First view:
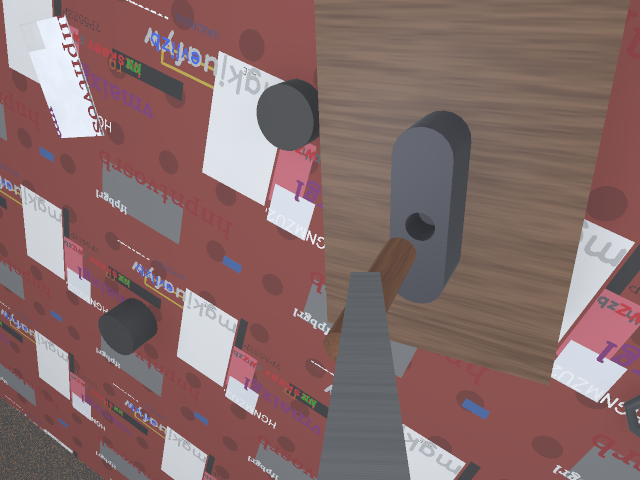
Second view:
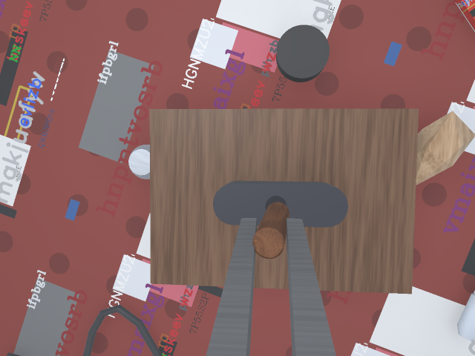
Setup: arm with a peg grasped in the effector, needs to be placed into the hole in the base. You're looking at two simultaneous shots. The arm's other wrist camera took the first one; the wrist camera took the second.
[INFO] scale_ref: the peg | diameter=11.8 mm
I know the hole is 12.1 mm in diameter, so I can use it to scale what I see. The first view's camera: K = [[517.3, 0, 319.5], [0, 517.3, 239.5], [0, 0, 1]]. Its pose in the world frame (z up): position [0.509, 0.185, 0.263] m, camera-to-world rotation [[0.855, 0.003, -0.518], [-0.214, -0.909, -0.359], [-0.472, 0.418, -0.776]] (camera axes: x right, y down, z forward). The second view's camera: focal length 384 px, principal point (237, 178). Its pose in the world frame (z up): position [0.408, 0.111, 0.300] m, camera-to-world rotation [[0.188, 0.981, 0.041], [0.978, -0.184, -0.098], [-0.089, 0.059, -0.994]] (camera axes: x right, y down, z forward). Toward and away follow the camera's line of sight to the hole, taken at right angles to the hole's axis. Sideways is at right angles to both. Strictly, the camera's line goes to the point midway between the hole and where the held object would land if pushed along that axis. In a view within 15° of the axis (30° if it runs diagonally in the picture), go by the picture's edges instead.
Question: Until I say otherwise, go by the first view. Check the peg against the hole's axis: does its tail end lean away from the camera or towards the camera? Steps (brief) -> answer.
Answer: If it were straight, the peg would be seen about 34° from end-on
It's seen about 36° from end-on
Its tail end leans 36 - 34 = 2° away from the camera, so its tip points towards the camera
So: Away
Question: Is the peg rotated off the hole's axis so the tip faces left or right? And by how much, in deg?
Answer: 5° left
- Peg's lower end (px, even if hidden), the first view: (400, 250)
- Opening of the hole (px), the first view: (419, 226)
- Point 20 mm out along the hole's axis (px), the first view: (402, 248)
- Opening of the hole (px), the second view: (276, 206)
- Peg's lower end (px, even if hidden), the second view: (277, 213)
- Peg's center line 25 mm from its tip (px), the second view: (274, 224)
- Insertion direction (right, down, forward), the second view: [0.09, -0.06, 0.99]
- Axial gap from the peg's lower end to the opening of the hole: 22.7 mm
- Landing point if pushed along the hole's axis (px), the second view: (277, 207)
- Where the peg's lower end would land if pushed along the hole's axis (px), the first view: (421, 225)
